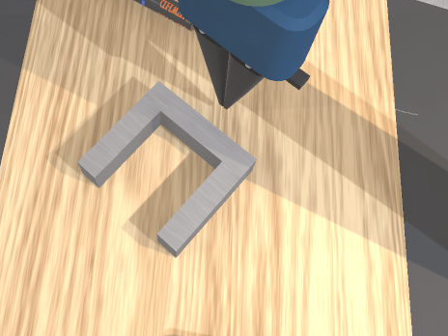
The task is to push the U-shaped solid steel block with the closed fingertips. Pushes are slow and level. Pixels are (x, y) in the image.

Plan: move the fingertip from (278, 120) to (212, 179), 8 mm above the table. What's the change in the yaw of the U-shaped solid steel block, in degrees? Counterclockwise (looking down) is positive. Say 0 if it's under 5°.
-17
